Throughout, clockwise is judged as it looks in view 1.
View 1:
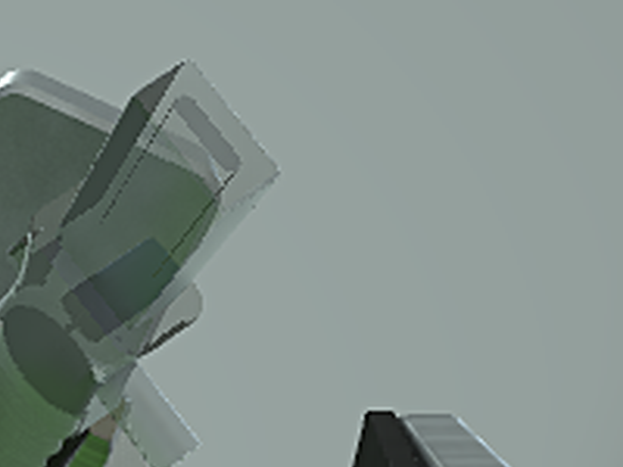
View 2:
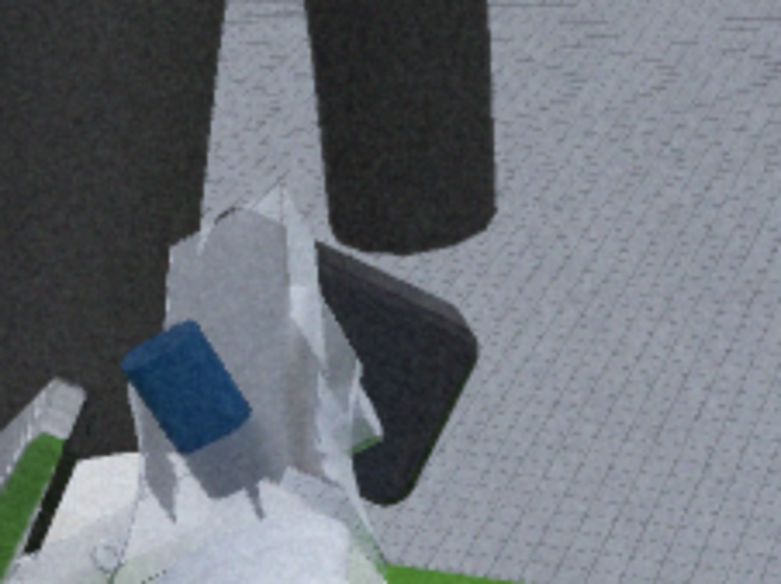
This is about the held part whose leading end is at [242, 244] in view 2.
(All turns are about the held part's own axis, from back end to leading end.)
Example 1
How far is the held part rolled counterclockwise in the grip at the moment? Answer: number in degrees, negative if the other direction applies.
-30
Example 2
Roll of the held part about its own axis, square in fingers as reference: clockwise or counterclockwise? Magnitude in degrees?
30° clockwise
